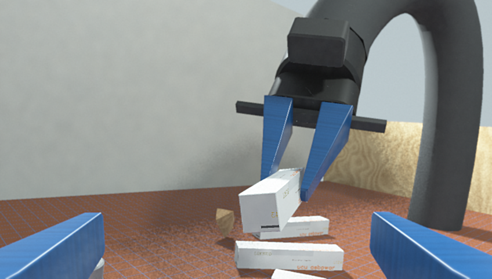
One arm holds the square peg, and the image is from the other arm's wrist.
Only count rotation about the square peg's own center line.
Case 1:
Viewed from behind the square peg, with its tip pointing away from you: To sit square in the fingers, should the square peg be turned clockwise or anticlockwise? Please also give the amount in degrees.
anticlockwise, 15°
